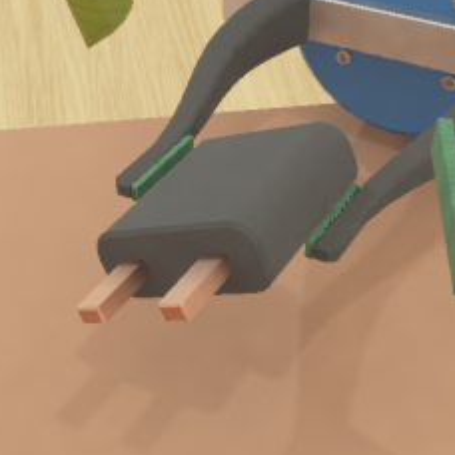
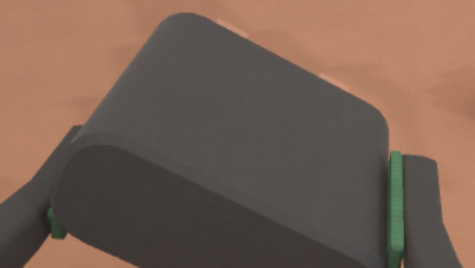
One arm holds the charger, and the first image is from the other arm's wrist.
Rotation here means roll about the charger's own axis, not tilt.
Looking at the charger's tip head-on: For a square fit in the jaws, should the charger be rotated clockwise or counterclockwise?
clockwise

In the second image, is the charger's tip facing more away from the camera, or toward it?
away

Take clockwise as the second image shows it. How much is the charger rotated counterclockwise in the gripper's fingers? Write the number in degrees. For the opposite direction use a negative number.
-24
